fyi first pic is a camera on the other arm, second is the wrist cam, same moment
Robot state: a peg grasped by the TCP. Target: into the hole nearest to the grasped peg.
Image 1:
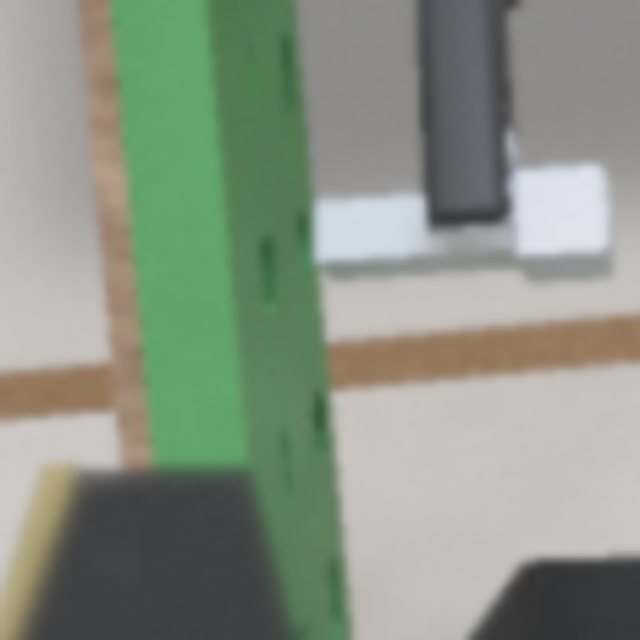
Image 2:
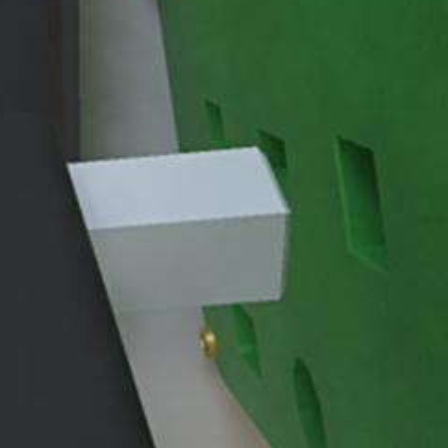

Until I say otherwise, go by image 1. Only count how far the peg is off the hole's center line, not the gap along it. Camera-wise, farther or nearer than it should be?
Nearer
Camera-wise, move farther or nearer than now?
Farther
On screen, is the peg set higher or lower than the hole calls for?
higher
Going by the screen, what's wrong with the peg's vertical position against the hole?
It's high
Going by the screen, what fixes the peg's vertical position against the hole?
Bring it lower
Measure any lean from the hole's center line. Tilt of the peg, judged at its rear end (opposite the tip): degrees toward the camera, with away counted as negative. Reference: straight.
4°
